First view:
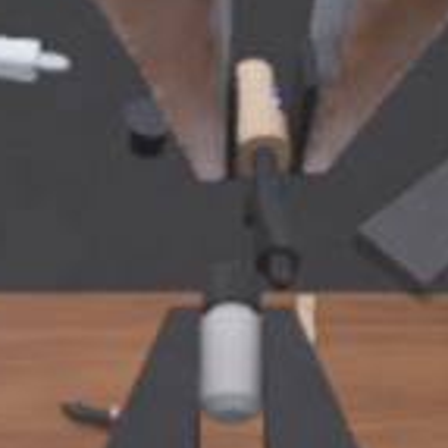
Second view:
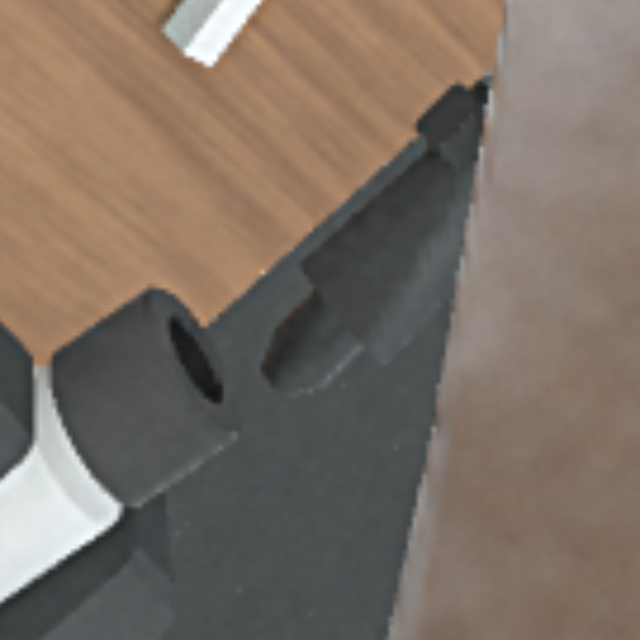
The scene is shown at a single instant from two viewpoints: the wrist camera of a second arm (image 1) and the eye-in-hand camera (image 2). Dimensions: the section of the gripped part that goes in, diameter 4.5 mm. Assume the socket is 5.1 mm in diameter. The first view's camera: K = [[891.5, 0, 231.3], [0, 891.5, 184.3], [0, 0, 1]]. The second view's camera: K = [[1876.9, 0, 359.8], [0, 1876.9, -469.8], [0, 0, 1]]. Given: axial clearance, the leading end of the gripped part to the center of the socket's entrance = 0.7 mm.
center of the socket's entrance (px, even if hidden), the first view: (231, 276)
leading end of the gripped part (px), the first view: (281, 287)
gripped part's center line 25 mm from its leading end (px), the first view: (267, 189)
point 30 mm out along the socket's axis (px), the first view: (231, 135)
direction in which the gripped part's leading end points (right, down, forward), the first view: [0.06, 0.65, -0.76]
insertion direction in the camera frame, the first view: [0.00, 0.80, -0.60]
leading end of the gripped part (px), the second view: (272, 382)
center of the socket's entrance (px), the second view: (195, 359)
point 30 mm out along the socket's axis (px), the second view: (622, 65)
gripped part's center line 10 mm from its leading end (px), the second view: (391, 265)
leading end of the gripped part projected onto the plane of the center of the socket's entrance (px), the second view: (263, 389)
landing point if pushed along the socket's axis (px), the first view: (281, 291)

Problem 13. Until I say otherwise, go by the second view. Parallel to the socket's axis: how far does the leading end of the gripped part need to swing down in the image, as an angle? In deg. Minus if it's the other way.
-10

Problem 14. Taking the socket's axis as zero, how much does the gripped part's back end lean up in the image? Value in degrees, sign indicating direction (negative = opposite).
10

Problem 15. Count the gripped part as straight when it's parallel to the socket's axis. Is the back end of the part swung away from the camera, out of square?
Yes

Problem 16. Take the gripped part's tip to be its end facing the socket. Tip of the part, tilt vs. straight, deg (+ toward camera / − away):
8°

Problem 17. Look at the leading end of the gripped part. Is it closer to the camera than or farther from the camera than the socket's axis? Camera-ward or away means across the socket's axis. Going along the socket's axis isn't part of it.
farther

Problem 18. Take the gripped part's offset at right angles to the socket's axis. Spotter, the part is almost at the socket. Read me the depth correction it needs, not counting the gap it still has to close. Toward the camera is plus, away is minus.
+8.9 mm

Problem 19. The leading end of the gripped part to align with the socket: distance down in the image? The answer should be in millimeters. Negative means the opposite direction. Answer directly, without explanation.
-3.6

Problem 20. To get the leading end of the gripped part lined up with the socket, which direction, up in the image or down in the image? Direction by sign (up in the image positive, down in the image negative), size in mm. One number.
3.6

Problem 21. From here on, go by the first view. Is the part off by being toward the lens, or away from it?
Away from the lens, 5.1 mm.

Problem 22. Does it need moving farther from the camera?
No.
